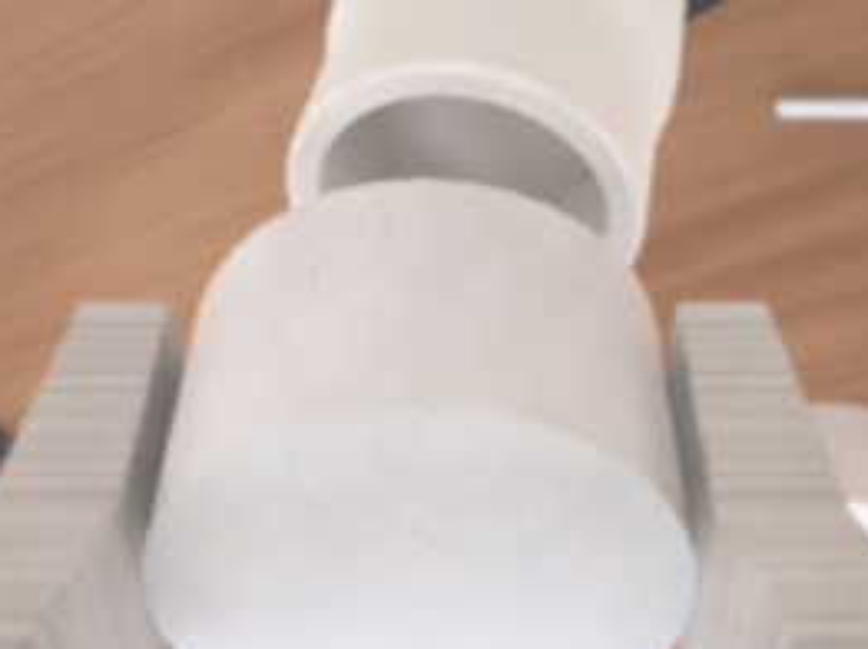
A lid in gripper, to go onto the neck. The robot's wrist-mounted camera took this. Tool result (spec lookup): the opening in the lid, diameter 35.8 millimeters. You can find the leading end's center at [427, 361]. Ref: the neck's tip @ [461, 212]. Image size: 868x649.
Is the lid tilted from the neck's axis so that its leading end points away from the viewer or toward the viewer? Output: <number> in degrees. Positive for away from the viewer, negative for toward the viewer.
+7

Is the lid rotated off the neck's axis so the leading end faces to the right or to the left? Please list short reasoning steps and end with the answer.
Leading end at [427, 361]
20 mm back along its center line: [421, 548]
If it were straight, that would be at [375, 559]
The difference has a component of 41.2 px to the right
At about 13.14 px/mm, that's 41.2 / 13.14 = 3.1 mm
Its tail end leans asin(3.1 / 20) = 9° that way, so its leading end points to the left
Answer: left

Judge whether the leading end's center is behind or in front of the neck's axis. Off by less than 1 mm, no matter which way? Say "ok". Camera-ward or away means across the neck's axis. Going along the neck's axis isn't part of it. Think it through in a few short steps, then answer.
Leading end at [427, 361], neck at [461, 212]
Gap along the axis ≈ 17.3 mm
Pushed straight on, it lands at [462, 225]
Its miss has a component of 12.2 px away from the viewer
Scale that way ≈ 7.37 px/mm
Offset = 12.2 / 7.37 = 1.7 mm
Answer: behind

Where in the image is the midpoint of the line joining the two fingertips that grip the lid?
[425, 395]

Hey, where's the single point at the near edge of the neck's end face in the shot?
[495, 80]

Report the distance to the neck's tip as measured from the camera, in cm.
12.5 cm

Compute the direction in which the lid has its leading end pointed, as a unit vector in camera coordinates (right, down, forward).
[0.00, -0.64, 0.77]
